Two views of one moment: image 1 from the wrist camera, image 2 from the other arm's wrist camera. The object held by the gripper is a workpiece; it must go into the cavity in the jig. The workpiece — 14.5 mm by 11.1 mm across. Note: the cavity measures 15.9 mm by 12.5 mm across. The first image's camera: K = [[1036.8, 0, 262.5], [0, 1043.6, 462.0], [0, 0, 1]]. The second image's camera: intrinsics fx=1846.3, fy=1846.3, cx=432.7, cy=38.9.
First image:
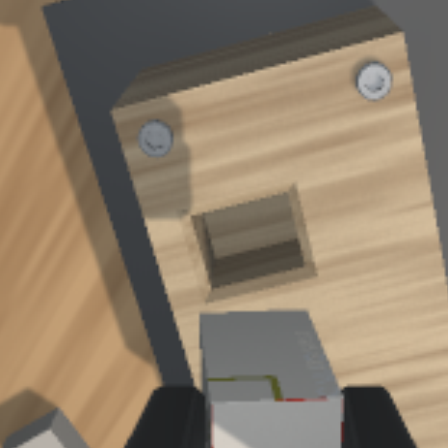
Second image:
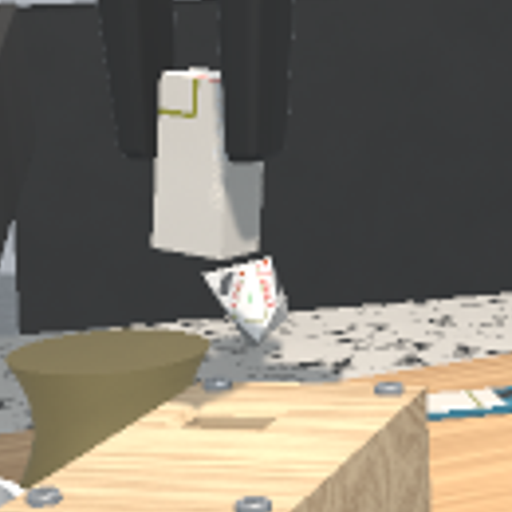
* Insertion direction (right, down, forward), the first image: [0.01, -0.48, 0.88]
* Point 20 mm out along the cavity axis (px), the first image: [245, 285]
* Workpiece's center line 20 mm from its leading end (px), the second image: [211, 134]
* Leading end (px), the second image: [205, 249]
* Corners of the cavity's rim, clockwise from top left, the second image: [170, 424], [197, 406], [281, 408], [256, 427]
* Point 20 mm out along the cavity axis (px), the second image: [221, 304]
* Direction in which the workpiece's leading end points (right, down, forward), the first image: [-0.10, -0.45, 0.89]
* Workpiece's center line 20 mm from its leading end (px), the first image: [268, 408]
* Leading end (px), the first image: [253, 349]
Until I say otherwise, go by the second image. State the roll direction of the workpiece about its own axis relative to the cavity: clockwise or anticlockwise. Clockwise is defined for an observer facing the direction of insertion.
Clockwise
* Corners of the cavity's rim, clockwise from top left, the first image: [189, 218], [287, 194], [305, 269], [210, 292]
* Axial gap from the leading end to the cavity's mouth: 31 mm
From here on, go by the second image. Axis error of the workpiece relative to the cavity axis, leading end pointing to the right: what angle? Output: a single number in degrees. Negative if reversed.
-6
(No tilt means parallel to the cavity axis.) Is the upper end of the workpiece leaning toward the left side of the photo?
No
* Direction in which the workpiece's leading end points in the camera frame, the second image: [-0.06, 0.99, 0.08]
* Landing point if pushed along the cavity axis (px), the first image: [256, 277]
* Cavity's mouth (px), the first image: [248, 244]
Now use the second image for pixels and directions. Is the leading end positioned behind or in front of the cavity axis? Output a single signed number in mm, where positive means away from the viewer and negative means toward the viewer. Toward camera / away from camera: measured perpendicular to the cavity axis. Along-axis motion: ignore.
-5
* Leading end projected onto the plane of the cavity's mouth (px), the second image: [213, 425]
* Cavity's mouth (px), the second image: [226, 416]
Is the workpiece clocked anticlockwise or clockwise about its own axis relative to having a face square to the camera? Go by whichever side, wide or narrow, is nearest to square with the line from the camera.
Clockwise
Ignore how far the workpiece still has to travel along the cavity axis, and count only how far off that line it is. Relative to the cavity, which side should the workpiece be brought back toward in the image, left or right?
Right
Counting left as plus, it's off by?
2 mm
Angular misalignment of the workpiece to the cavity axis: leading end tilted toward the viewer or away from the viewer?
Away
